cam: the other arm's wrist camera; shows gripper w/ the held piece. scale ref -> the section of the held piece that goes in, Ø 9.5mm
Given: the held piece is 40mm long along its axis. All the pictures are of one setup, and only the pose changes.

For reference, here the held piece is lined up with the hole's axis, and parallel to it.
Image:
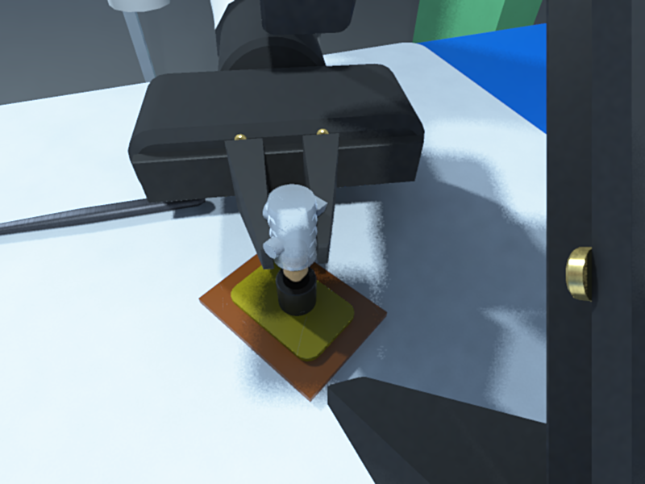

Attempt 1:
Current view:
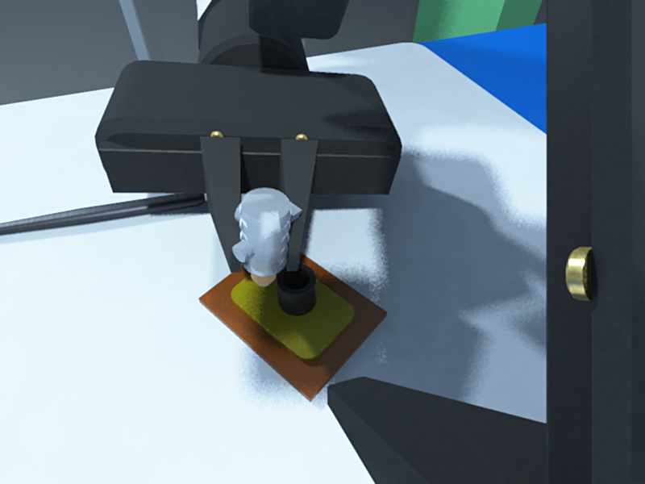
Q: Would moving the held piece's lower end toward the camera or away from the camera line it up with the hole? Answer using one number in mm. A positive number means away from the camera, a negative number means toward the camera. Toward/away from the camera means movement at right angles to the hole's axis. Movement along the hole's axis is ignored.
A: 1.5
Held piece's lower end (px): [263, 281]
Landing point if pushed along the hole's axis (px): [264, 285]
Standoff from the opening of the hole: 3.0 mm

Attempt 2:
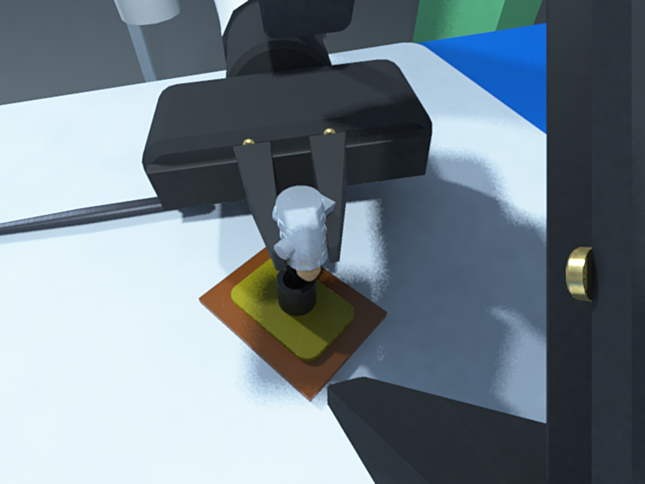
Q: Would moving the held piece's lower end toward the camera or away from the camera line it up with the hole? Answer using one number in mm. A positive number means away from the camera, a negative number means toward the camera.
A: -0.9
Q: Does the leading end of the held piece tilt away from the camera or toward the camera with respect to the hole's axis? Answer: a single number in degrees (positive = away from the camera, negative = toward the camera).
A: 0
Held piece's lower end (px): [309, 275]
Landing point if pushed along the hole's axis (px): [309, 276]
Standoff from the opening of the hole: 0.3 mm

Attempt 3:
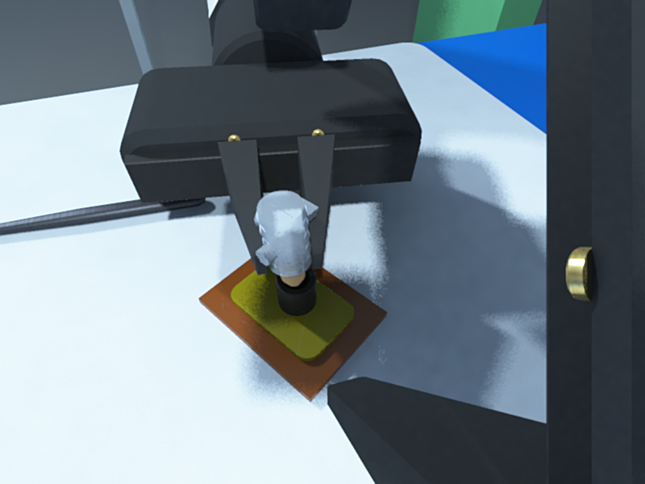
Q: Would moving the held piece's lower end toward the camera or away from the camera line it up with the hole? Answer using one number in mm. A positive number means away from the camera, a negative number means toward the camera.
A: 1.6
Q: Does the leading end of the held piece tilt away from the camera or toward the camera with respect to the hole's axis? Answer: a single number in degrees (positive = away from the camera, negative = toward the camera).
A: 0
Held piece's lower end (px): [294, 280]
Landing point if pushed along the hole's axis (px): [294, 281]
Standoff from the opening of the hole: 0.7 mm

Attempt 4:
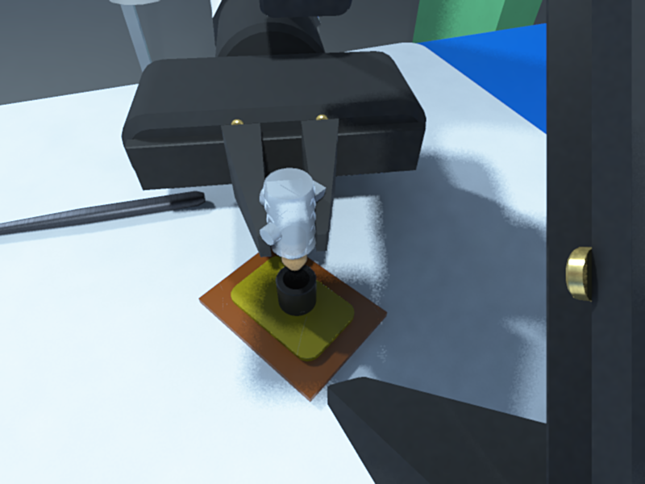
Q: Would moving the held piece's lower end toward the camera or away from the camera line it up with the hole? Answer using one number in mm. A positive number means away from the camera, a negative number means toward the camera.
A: -0.5
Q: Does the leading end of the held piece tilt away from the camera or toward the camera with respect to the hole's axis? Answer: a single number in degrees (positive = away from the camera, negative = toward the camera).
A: 0
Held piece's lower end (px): [294, 265]
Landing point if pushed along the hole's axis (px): [295, 277]
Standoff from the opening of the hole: 8.1 mm

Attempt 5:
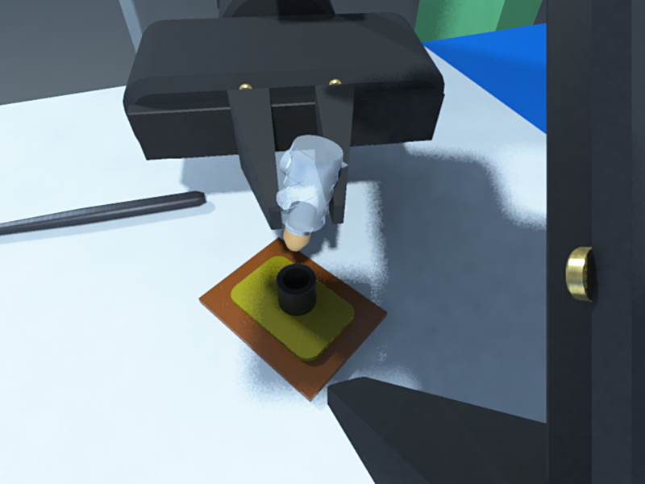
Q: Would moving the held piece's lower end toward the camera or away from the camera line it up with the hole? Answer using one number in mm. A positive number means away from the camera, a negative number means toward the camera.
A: -0.5
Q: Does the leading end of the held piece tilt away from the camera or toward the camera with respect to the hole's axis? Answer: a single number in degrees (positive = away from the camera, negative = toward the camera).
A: -6
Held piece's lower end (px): [294, 246]
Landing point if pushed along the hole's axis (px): [296, 277]
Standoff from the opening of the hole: 19.0 mm

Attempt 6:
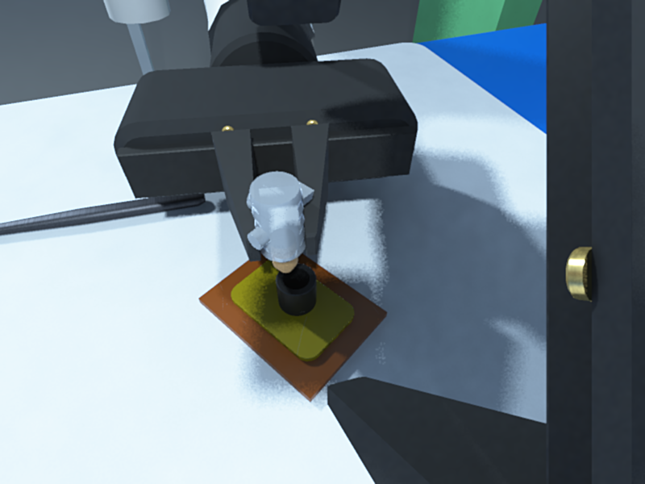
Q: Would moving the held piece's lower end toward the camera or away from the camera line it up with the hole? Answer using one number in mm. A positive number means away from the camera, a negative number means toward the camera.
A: 0.5
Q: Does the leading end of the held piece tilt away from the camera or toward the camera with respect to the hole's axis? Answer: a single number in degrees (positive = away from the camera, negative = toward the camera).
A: 1
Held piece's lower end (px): [286, 267]
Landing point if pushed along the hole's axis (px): [287, 280]
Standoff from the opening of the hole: 8.3 mm

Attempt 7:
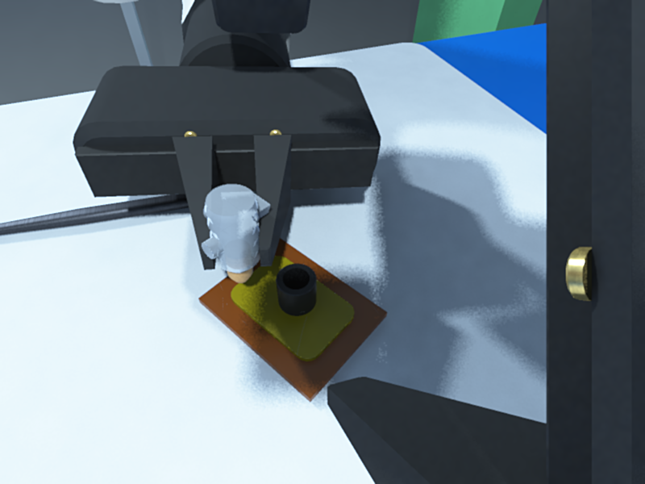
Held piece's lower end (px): [241, 277]
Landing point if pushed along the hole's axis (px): [242, 282]
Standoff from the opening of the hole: 3.3 mm
